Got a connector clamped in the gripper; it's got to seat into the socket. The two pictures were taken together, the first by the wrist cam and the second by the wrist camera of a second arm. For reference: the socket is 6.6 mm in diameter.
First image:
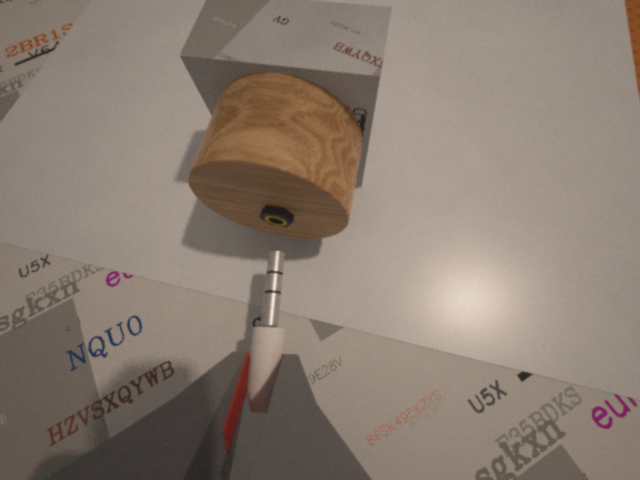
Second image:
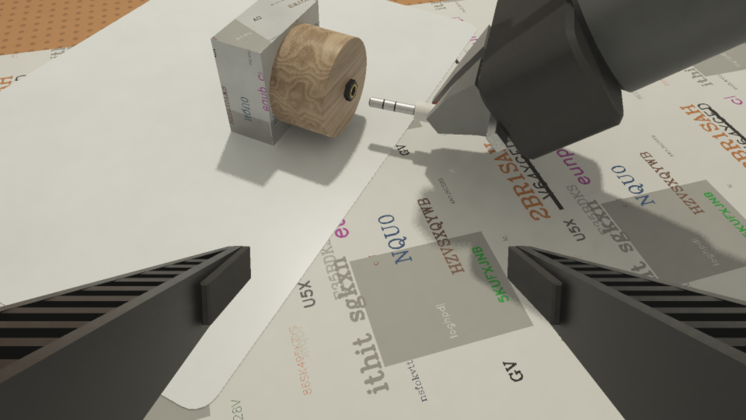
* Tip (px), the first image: [276, 250]
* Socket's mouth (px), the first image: [275, 221]
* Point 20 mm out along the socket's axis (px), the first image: [263, 269]
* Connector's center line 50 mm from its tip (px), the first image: [263, 388]
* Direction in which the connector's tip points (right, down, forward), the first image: [0.04, -0.94, 0.34]
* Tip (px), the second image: [369, 101]
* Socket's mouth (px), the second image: [353, 91]
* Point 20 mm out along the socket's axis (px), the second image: [382, 99]
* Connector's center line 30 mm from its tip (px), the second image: [415, 110]
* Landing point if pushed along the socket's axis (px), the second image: [354, 97]
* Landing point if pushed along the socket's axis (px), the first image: [282, 227]
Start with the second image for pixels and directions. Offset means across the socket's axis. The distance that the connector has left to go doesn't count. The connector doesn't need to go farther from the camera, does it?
No, it doesn't.
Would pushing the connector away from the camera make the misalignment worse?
Yes
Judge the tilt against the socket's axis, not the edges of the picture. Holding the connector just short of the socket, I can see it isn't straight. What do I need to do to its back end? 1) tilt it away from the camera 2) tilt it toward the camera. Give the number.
2
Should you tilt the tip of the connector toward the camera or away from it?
away
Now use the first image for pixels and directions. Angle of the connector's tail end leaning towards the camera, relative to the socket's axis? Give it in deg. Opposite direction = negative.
2
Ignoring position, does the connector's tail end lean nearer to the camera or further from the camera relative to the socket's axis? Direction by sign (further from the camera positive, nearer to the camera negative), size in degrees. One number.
-2
